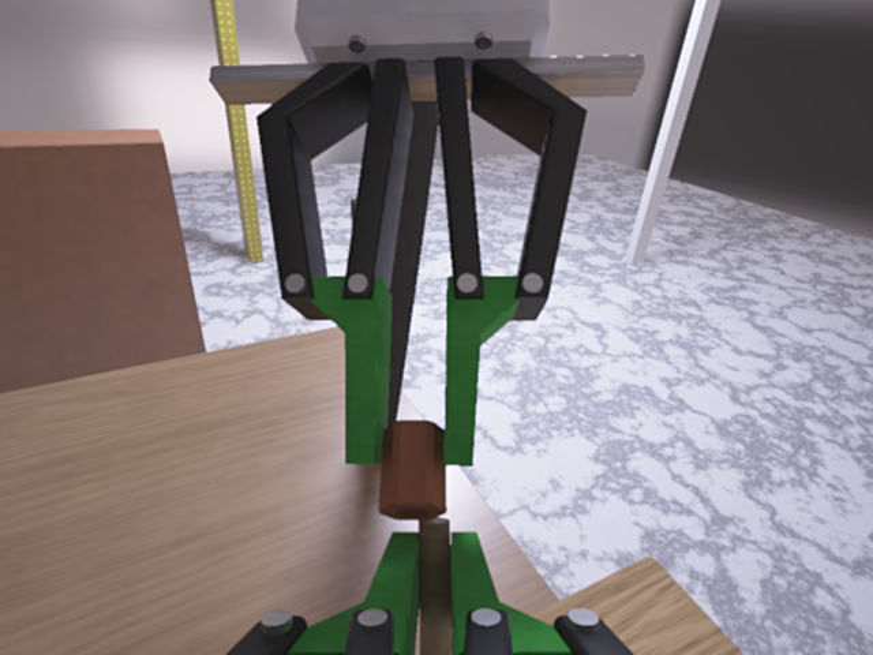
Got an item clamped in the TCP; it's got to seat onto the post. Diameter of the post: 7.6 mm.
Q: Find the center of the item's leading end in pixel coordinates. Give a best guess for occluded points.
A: (412, 512)
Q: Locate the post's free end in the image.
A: (434, 520)
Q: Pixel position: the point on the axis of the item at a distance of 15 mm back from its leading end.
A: (414, 449)
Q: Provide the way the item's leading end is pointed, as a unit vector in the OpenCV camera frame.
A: [0.00, 0.82, -0.57]
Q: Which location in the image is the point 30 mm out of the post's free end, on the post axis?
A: (432, 394)
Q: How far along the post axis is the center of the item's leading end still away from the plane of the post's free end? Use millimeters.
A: 3.2 mm
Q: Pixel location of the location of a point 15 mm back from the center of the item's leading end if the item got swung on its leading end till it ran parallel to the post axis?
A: (412, 445)
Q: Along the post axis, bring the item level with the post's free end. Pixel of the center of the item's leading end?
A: (412, 527)
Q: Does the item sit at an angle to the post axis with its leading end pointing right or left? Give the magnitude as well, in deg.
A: Left, 1°
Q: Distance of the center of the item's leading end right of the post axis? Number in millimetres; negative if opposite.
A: -4.9
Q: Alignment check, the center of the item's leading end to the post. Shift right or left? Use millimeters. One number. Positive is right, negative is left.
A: 4.9
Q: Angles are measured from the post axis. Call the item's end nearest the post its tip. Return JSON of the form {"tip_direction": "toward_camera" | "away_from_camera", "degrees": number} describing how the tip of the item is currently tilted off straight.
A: {"tip_direction": "toward_camera", "degrees": 26}
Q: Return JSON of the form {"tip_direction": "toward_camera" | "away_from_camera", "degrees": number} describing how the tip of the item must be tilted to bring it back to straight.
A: {"tip_direction": "away_from_camera", "degrees": 26}
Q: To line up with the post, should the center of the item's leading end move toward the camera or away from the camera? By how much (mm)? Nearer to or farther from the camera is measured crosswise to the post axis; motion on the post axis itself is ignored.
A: Away, 6.5 mm
